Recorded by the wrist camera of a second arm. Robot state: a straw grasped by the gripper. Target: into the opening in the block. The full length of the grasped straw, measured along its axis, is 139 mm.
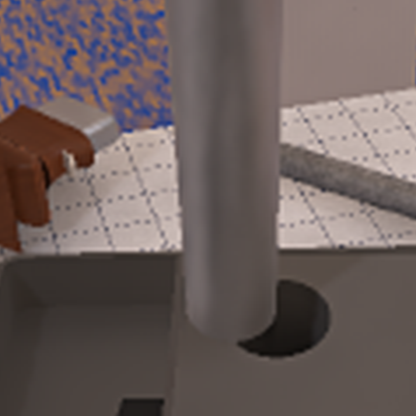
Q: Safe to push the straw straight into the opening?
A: Not yet. Swing the straw's back end 2° left and 3° farther from the camera, pivoting on its tip. Shift the straw 4.2 mm right and 1.2 mm closer to the camera. Then push it straight in.
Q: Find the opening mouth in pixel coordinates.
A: [277, 317]
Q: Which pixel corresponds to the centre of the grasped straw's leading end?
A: [231, 307]
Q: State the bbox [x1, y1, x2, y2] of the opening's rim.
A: [223, 279, 330, 357]
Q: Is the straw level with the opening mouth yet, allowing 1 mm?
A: yes
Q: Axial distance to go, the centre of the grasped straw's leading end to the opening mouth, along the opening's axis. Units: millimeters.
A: 0.4 mm
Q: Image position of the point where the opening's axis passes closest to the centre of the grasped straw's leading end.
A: [277, 314]
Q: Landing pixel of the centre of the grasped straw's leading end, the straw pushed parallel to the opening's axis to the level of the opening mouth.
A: [232, 310]
